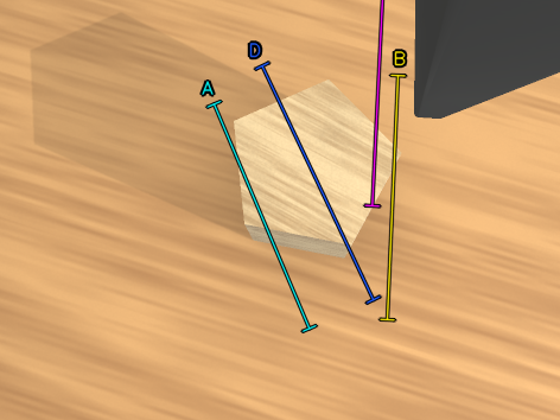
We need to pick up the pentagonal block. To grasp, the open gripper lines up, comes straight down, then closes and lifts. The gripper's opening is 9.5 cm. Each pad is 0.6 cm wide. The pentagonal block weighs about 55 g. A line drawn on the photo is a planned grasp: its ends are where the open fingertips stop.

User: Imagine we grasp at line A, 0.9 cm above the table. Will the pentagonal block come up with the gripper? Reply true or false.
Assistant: true
